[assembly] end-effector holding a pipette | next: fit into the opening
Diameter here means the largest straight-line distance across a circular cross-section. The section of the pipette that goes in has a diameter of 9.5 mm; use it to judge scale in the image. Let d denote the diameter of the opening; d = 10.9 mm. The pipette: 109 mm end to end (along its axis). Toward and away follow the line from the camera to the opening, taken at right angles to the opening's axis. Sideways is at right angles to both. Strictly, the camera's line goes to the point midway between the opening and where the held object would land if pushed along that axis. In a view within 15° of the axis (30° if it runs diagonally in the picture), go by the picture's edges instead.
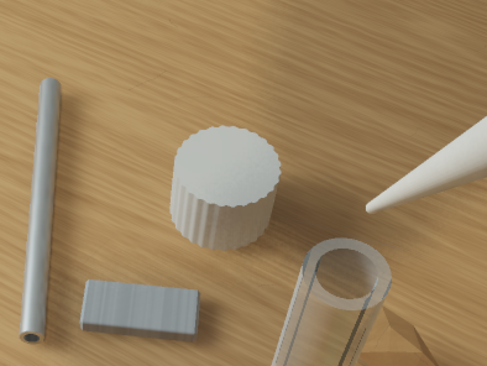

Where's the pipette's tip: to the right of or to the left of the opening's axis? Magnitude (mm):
0.0 mm
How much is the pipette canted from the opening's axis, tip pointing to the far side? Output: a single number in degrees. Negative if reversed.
20
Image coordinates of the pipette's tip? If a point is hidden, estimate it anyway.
(371, 208)
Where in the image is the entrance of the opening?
(346, 273)
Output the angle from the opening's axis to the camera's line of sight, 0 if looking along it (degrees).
37°
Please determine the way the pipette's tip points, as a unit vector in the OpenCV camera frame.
[-0.13, 0.10, 0.99]
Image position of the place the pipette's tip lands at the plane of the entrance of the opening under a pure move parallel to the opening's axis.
(346, 273)
